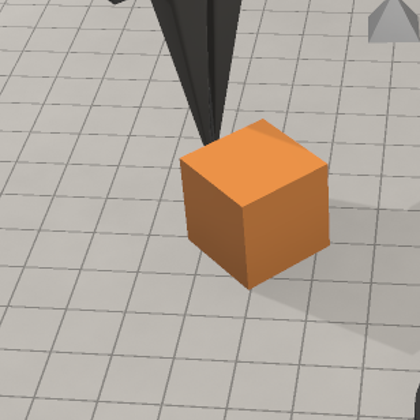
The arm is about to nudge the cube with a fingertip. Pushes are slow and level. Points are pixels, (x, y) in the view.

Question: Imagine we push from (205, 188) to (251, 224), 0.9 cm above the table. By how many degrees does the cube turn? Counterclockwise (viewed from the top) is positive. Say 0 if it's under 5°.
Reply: 0

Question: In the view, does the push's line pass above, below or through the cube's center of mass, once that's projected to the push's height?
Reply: Through it

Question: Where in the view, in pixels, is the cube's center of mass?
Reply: (255, 202)

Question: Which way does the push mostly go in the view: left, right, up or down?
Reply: right
